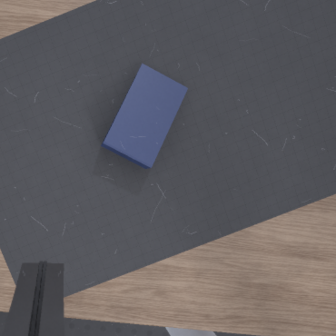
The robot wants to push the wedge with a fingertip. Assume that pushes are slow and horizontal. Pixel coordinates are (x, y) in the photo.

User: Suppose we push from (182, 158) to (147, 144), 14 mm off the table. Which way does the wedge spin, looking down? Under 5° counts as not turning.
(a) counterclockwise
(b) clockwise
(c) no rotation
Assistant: b

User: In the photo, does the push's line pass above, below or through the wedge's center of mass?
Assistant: Below it

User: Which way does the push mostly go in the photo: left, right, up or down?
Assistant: left
